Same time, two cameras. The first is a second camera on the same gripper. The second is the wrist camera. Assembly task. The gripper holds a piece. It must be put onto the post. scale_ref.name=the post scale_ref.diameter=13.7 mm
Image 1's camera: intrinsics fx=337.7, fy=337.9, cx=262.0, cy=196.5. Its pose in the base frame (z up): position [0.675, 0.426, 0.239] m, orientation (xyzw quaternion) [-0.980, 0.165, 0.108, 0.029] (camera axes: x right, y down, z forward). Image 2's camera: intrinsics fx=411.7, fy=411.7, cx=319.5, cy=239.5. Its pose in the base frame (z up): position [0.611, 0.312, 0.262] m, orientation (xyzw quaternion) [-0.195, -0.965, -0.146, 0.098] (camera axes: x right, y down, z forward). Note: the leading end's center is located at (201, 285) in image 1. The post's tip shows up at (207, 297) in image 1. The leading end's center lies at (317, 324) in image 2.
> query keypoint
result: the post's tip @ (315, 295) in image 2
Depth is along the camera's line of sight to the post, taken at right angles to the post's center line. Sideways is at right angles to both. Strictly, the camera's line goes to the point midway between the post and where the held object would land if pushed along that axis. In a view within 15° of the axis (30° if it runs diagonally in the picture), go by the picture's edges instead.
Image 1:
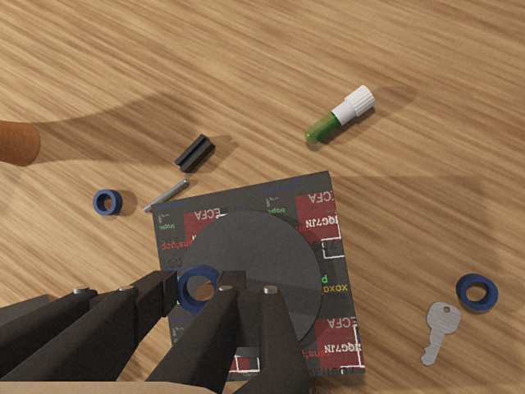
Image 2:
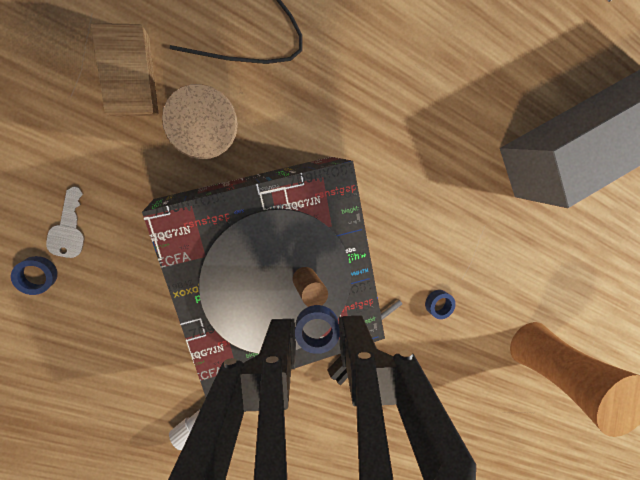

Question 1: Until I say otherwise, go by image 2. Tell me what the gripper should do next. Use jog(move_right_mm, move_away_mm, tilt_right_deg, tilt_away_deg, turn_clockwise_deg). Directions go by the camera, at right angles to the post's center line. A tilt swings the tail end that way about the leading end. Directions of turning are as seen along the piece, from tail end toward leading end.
jog(6.5, -7.2, 11, 7, 0)
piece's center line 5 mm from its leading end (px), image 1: (199, 288)
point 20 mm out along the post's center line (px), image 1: (190, 309)
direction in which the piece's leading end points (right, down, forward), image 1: [0.00, 0.00, 1.00]
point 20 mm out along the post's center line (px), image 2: (325, 311)
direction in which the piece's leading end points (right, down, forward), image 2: [-0.02, -0.24, 0.97]
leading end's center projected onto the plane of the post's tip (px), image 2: (310, 313)
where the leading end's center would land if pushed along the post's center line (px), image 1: (212, 279)
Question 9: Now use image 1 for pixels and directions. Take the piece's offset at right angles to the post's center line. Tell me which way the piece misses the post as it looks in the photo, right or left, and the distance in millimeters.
Right, 2.8 millimeters
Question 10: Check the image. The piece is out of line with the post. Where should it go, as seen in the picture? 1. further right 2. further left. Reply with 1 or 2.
2
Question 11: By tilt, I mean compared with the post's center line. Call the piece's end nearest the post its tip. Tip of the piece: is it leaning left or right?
Left.
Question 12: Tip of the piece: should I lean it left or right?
Right.
